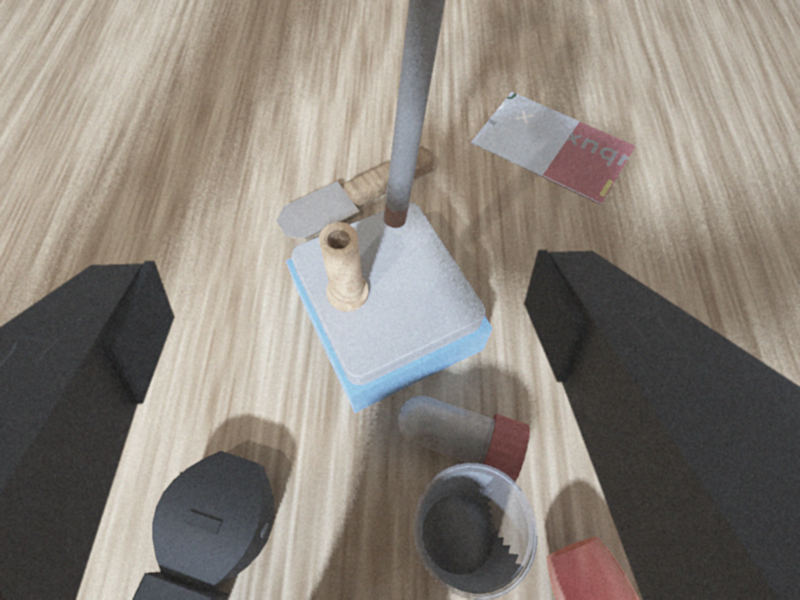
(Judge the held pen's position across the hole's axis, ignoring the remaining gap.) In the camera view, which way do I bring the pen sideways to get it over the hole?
To the left
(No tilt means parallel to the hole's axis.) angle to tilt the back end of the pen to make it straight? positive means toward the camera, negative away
+1.8°
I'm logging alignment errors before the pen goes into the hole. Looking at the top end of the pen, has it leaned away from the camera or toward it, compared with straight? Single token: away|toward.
away
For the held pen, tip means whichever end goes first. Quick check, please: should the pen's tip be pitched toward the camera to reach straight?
No
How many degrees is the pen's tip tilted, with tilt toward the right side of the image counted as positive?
-5.3°
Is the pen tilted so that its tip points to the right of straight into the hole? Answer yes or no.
no
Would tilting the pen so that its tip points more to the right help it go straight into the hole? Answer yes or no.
yes
